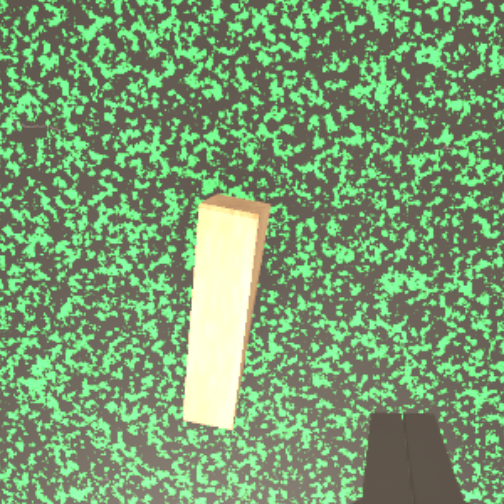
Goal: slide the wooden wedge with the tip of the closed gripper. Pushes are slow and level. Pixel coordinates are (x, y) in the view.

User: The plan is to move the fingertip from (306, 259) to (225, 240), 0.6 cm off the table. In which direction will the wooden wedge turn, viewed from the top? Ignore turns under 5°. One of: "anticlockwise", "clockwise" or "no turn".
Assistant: anticlockwise
